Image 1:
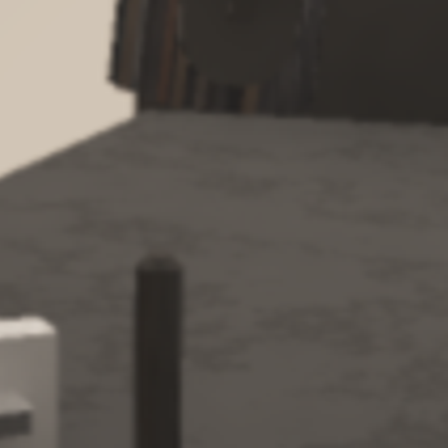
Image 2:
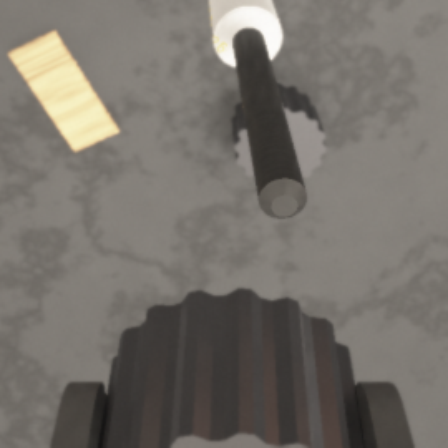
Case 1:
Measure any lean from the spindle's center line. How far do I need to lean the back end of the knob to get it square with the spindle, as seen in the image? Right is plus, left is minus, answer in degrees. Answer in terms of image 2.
5°
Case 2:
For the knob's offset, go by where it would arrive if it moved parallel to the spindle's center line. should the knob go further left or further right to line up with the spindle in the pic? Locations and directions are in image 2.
further right
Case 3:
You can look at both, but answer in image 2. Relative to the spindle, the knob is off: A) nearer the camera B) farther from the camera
B
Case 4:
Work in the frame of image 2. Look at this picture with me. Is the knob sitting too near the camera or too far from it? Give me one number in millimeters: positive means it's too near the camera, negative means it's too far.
-3.7 mm
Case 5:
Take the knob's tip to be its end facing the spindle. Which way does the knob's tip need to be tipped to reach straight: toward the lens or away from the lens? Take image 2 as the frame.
Away from the lens, by 5°.
